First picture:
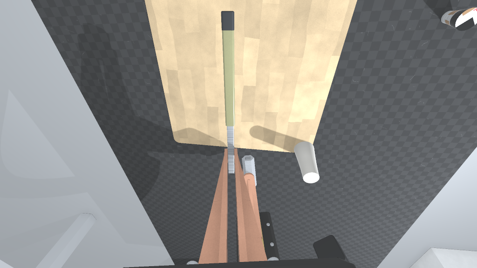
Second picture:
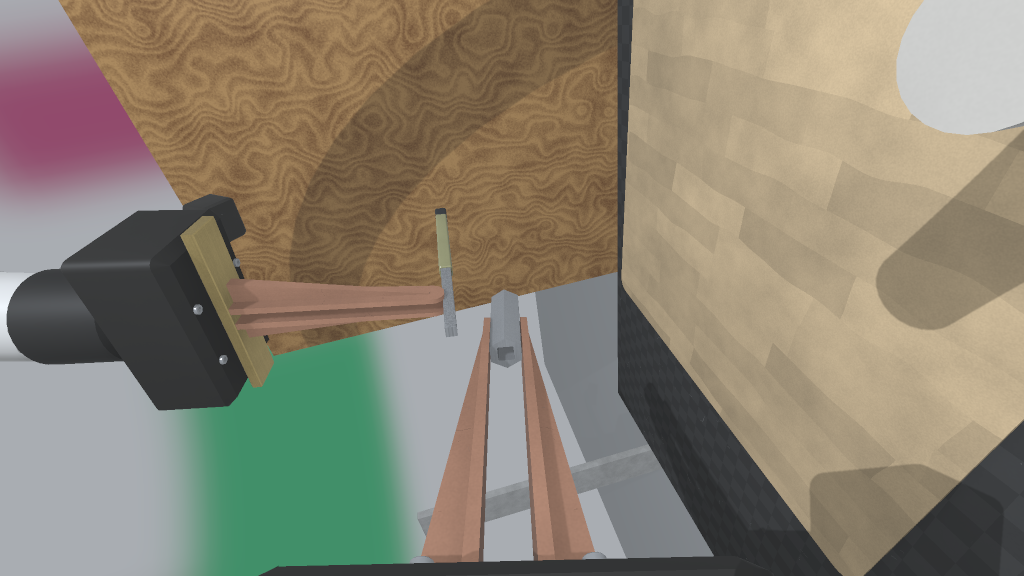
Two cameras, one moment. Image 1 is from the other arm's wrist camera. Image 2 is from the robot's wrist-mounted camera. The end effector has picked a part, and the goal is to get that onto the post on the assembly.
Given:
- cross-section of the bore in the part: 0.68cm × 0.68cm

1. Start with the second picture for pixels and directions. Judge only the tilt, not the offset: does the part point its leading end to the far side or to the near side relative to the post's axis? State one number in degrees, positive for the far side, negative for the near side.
7

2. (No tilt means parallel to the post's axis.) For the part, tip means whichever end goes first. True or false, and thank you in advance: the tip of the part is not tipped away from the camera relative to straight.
False

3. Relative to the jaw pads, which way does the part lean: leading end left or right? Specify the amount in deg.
0°

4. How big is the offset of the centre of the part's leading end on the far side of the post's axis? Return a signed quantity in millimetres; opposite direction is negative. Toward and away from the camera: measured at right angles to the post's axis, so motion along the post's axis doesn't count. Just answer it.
-17.2

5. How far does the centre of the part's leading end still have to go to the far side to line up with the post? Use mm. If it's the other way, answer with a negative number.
17.2

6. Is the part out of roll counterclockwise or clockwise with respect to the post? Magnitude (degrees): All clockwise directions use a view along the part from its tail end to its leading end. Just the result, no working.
3° counterclockwise
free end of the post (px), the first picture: [231, 171]
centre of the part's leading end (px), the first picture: [247, 157]
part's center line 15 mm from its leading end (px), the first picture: [249, 168]
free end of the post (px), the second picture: [451, 332]
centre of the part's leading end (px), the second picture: [505, 302]
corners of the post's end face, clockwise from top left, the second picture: [444, 328], [456, 326], [457, 335], [446, 337]
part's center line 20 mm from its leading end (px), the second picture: [505, 324]
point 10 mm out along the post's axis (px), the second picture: [452, 344]
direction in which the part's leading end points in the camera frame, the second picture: [-0.02, -0.47, 0.88]
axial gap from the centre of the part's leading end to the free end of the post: 5.0 mm
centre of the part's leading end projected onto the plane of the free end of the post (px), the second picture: [503, 296]
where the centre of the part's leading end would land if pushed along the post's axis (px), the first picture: [247, 154]

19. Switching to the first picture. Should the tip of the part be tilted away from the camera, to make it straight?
No
